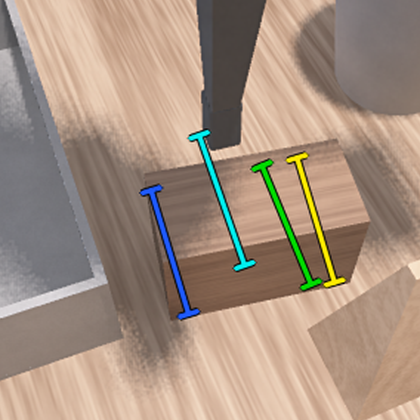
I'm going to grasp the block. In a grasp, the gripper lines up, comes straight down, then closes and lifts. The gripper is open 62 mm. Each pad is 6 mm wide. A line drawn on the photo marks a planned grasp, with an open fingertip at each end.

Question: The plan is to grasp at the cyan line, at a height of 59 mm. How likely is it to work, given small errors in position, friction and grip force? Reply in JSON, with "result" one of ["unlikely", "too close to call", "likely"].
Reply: {"result": "unlikely"}
